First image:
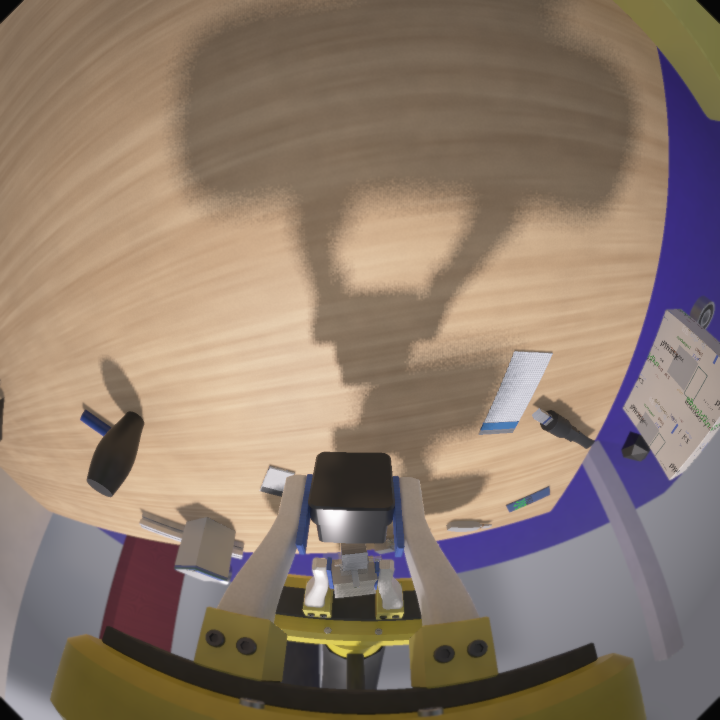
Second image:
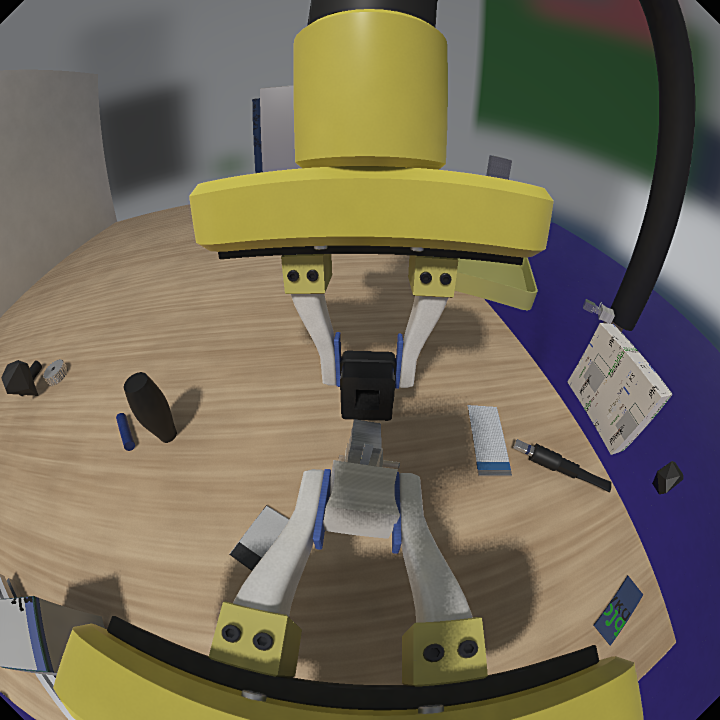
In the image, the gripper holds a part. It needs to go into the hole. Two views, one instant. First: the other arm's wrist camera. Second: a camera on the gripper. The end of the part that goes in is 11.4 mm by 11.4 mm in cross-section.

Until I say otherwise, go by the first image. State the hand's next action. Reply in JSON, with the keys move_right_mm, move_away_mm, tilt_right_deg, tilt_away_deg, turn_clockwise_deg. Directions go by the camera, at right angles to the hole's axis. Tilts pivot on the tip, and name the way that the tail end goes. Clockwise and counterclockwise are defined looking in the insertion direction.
{"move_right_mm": 0.0, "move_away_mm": 0.0, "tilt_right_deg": 0, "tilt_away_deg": 2, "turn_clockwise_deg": -9}
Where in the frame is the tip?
(353, 544)
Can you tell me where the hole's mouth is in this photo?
(352, 517)
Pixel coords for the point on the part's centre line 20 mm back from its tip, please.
(353, 564)
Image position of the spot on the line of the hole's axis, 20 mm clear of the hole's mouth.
(353, 542)
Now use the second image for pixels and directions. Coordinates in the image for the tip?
(365, 430)
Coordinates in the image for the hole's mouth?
(366, 400)
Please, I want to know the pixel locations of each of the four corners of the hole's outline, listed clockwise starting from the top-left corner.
(354, 389), (379, 390), (378, 410), (354, 409)
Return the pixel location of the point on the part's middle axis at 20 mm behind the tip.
(362, 465)
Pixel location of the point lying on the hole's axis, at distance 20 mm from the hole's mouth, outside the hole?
(365, 428)
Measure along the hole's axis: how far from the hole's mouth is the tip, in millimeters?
22 mm
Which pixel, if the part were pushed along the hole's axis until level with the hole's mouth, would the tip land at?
(366, 400)
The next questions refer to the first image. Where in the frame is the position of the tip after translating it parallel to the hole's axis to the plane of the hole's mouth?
(352, 517)
